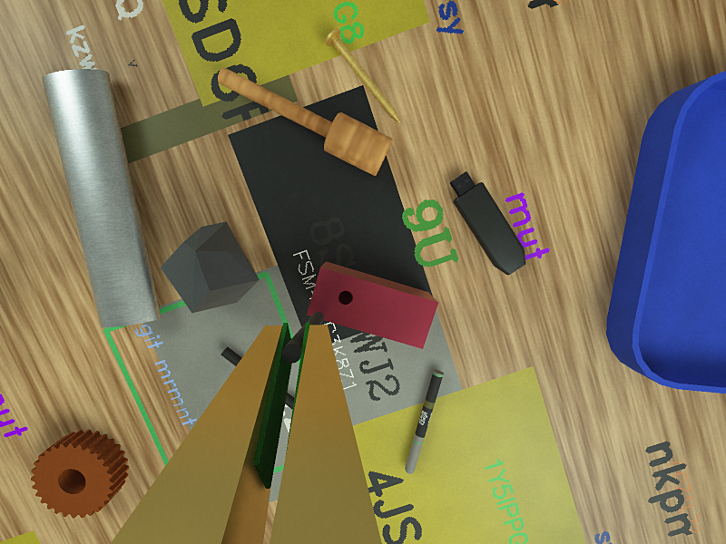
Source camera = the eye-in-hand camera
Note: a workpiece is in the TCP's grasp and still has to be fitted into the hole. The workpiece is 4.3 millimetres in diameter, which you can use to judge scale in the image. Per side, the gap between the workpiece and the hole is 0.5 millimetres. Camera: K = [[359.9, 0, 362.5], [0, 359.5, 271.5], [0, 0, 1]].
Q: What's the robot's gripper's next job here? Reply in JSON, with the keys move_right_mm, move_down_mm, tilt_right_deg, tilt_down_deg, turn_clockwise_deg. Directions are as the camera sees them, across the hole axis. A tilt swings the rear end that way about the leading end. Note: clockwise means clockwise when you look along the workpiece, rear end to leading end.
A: {"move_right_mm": 9.7, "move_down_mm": -6.3, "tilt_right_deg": 0, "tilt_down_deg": 6, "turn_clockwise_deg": 0}
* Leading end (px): [318, 317]
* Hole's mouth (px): [345, 298]
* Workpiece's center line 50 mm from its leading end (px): [293, 351]
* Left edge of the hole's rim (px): [338, 298]
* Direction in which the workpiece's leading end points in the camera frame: [-0.01, -0.03, 1.00]
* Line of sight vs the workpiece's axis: 10.8 degrees
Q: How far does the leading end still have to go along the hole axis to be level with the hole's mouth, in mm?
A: Can't tell exactly from nearly end-on: probably 1 to 16 mm. A look from the side would settle it.
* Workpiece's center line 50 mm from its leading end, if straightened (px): [291, 374]
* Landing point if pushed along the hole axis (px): [319, 314]
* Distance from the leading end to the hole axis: 11.6 mm
